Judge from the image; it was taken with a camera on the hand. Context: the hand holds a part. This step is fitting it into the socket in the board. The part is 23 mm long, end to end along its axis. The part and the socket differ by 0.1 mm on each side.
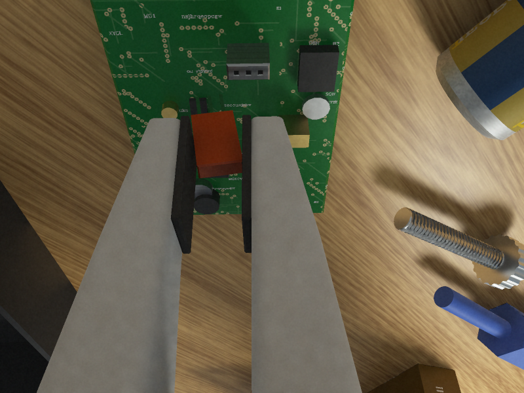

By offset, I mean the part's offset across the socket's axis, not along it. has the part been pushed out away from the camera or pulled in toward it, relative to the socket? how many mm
pushed out away from the camera, 5.7 mm

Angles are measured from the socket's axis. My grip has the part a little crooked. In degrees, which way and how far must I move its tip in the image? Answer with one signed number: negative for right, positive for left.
-9°

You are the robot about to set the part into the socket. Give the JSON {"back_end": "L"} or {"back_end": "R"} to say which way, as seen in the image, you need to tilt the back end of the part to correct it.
{"back_end": "L"}

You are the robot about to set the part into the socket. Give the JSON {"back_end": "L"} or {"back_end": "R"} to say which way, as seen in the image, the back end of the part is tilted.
{"back_end": "R"}

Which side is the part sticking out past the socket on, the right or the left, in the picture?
left

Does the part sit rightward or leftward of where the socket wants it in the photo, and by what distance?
Leftward, 8.2 mm

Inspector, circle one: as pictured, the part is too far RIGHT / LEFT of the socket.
Left
